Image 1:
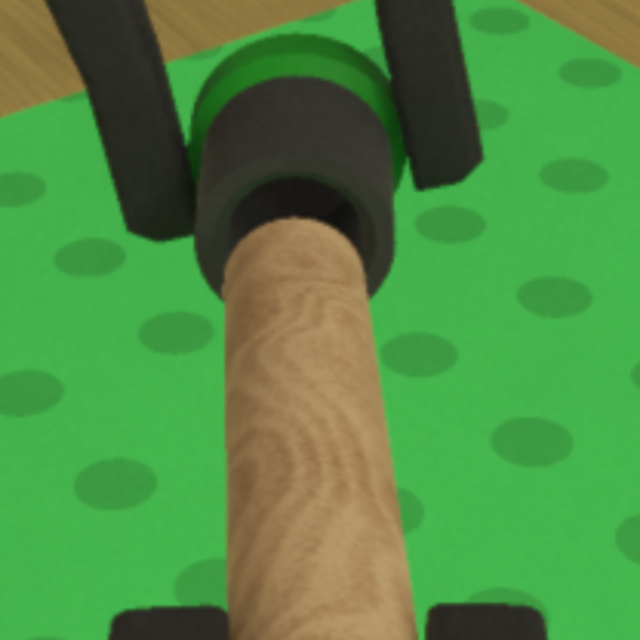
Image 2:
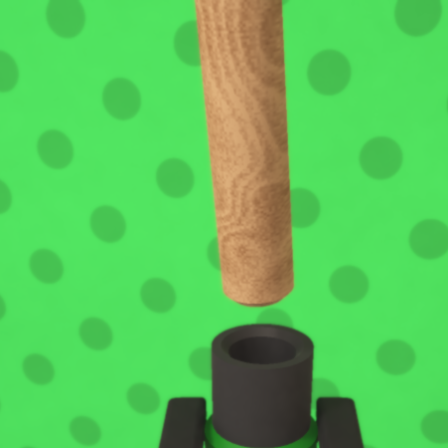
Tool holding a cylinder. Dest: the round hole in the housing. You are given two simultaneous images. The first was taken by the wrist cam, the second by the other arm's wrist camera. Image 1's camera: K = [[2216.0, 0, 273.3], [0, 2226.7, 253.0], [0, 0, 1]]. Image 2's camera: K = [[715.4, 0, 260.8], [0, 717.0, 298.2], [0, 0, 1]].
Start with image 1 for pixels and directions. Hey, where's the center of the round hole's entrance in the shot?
(294, 243)
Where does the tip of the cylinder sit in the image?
(293, 276)
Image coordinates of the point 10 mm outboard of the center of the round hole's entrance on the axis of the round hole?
(293, 300)
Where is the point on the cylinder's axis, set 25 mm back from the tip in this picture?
(304, 409)
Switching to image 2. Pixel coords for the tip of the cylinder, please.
(259, 294)
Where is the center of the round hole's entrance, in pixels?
(262, 344)
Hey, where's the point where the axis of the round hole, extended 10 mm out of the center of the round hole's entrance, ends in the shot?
(263, 294)
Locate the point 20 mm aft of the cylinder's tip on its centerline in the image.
(251, 183)
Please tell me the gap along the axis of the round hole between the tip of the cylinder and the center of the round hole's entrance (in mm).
11.2
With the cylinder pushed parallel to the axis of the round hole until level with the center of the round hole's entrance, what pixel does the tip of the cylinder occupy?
(258, 352)
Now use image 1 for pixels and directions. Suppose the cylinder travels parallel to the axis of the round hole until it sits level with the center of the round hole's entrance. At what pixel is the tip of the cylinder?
(295, 213)
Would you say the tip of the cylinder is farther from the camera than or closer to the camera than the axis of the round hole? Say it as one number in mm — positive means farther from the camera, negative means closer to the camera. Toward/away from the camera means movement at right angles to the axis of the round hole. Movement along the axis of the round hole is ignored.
-3.2
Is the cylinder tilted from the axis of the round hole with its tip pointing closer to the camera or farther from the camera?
Farther
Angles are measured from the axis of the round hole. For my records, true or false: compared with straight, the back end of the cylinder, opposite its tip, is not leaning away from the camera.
True
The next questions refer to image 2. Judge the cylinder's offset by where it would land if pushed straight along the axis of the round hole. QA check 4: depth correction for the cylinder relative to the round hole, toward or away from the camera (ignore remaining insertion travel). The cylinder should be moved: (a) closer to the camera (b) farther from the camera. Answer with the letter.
b
